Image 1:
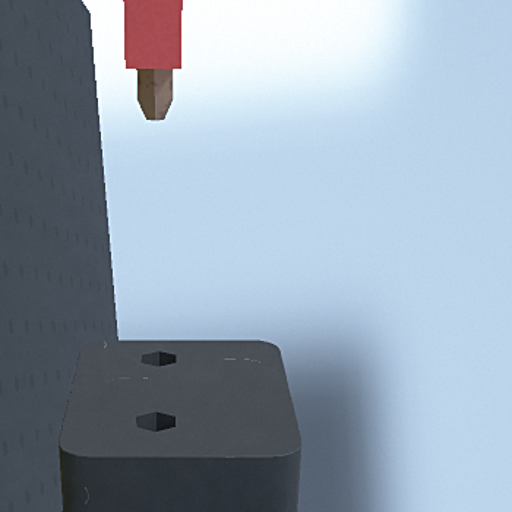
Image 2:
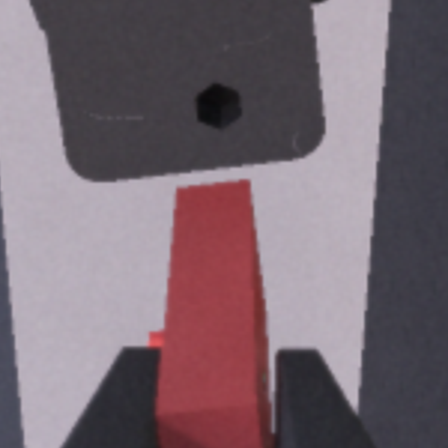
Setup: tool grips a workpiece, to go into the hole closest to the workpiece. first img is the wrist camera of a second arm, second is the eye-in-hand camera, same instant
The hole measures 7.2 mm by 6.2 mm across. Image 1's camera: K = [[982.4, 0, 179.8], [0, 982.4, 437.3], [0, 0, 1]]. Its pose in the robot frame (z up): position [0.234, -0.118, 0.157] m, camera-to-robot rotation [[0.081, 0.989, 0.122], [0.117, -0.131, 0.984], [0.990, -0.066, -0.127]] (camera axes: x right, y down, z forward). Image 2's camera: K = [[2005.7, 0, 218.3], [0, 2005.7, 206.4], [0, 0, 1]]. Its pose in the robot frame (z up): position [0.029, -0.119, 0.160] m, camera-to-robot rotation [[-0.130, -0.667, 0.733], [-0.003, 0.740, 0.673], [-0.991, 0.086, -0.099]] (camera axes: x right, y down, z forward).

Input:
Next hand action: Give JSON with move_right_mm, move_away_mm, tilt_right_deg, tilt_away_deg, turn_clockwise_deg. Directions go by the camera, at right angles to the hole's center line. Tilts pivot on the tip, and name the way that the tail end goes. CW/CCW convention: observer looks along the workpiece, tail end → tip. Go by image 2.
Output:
{"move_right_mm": -0.2, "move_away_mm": -0.1, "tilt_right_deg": 1, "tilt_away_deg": 5, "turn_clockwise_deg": 0}
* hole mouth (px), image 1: (158, 358)
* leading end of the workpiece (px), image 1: (155, 118)
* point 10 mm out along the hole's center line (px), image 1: (158, 305)
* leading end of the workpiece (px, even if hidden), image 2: (222, 226)
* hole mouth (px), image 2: (218, 106)
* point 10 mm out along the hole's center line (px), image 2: (218, 132)
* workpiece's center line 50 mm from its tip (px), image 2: (219, 394)
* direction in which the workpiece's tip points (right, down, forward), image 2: [0.01, -0.31, 0.95]
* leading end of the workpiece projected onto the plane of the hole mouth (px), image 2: (219, 106)
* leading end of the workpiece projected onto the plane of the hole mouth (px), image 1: (158, 358)
